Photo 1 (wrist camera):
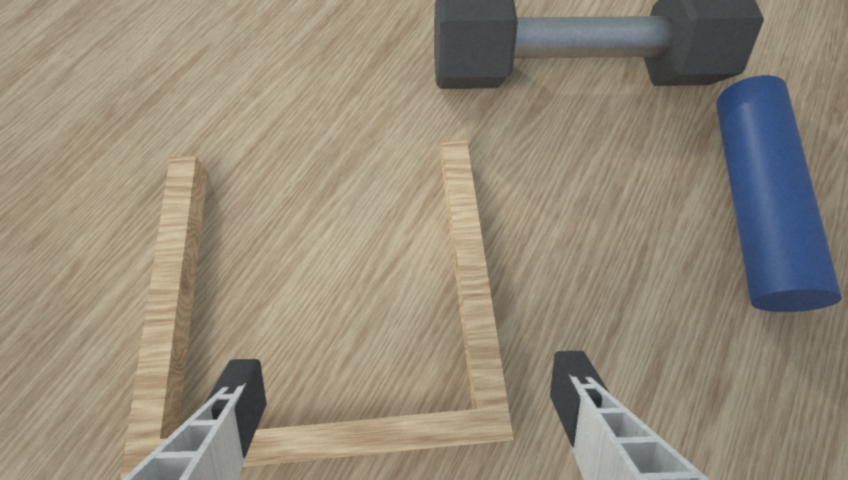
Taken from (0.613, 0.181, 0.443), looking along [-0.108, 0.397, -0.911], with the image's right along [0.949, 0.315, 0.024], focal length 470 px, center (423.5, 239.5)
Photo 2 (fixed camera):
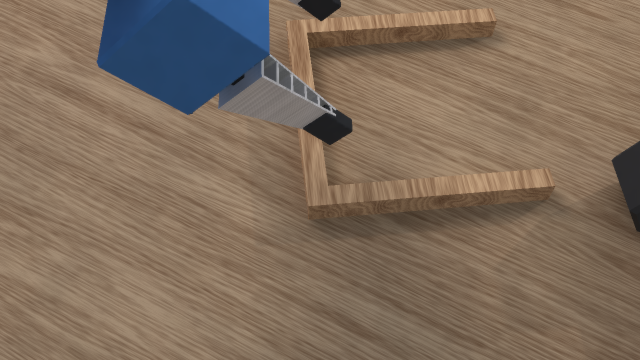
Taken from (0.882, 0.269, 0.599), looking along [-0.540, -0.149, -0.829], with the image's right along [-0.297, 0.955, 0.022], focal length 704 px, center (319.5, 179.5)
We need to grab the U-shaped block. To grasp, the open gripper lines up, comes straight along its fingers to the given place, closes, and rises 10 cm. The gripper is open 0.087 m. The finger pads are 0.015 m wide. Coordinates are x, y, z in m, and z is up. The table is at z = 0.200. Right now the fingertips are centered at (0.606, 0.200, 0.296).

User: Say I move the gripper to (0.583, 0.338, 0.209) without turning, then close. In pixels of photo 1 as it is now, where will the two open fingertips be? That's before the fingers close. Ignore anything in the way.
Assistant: (376, 159) and (522, 157)

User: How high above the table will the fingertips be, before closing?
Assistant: 0.009 m

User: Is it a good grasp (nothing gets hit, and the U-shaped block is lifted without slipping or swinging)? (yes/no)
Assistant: yes

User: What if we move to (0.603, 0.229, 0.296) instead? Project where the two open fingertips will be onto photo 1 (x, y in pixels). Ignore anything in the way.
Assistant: (297, 289) and (561, 284)

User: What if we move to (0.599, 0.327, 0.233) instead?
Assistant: (393, 157) and (555, 156)

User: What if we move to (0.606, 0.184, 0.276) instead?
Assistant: (260, 436) and (525, 428)

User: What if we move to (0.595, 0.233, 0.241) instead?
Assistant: (312, 315) and (509, 311)

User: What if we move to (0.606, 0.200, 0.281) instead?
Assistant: (277, 387) and (539, 379)

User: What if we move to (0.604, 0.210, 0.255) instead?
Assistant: (301, 369) and (523, 364)

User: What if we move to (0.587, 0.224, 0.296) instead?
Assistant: (245, 289) and (511, 283)
